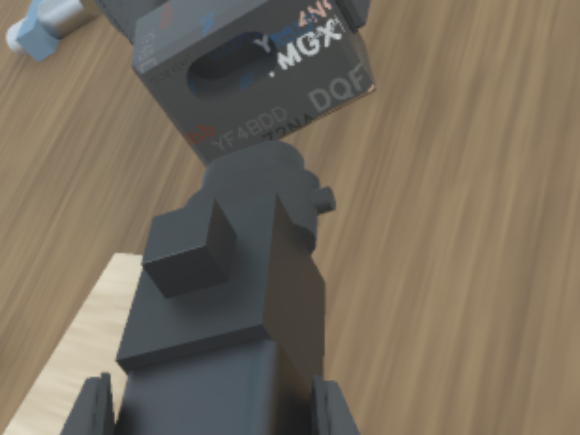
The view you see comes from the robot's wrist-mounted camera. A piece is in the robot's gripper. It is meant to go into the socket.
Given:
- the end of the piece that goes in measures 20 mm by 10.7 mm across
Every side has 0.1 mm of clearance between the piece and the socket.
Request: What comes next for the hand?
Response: Tilt the piece's rear end 7° to the right and 2° toward the viewer, pivoting on its tip. Twist it 5° anticlockwise, as seen from its rear end. Move the piece 3.4 mm to the left and 5.7 mm toward the viewer. Then push it straight in.
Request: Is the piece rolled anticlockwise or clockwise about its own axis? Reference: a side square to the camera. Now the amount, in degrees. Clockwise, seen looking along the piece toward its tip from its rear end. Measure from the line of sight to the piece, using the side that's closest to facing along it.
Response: Anticlockwise, 32°
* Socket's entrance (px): (232, 67)
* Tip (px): (254, 170)
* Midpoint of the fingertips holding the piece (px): (211, 401)
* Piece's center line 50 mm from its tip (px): (223, 373)
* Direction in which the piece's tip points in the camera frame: [0.12, -0.73, 0.67]
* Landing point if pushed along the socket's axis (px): (249, 91)
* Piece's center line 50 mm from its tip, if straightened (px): (264, 365)
